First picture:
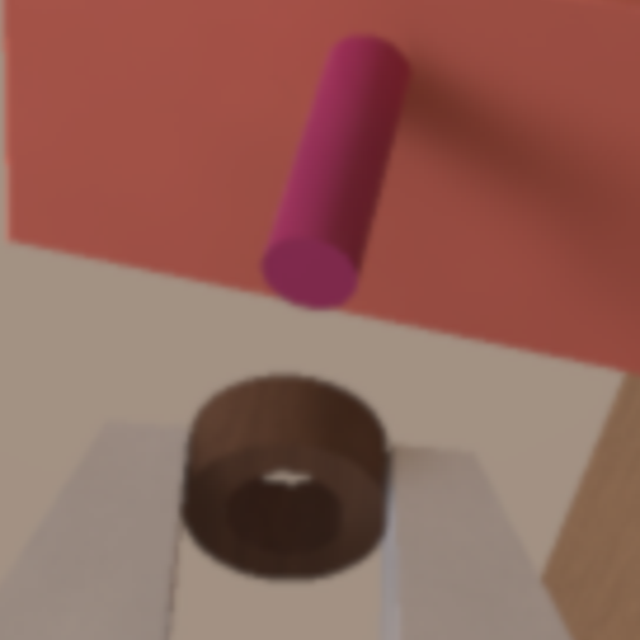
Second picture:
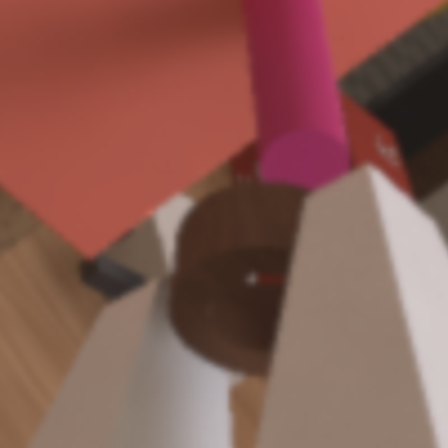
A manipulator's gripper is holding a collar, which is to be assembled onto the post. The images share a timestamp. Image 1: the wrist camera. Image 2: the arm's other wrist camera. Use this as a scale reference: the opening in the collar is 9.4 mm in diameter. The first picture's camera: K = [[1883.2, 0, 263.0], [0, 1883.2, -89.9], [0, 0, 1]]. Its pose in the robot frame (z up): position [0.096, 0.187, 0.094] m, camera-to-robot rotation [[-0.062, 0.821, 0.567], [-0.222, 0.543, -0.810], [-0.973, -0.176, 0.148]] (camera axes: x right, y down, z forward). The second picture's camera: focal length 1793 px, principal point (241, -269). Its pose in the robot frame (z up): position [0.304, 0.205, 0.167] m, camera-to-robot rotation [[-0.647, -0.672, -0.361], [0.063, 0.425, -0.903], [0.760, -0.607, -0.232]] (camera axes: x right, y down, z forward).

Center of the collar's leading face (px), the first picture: (288, 442)
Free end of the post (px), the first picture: (309, 274)
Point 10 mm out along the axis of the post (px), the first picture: (284, 360)
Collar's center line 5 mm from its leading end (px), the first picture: (285, 491)
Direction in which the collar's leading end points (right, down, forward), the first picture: [0.05, -0.54, 0.84]
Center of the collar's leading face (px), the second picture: (269, 245)
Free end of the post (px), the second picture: (305, 166)
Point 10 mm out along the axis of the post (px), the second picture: (316, 239)
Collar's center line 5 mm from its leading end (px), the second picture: (266, 292)
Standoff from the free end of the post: 13.7 mm
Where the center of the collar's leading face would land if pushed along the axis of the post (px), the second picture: (257, 143)
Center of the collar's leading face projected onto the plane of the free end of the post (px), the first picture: (321, 319)

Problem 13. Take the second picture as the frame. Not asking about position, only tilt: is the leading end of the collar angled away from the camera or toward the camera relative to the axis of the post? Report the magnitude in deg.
Toward, 7°

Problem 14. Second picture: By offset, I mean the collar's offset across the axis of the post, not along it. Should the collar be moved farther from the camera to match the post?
Yes

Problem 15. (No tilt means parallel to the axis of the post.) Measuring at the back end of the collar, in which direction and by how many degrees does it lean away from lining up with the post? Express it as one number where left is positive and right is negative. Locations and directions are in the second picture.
+7°

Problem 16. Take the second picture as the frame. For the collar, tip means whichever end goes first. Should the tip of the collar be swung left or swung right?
It should be swung left.

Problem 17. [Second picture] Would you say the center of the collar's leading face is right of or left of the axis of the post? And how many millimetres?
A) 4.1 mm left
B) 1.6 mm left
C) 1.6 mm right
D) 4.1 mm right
A

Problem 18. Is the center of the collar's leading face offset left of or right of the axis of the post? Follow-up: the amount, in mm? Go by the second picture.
Left, 4.1 mm

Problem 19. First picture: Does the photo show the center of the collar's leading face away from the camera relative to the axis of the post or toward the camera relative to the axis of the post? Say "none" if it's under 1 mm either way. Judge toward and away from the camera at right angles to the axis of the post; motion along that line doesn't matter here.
Away
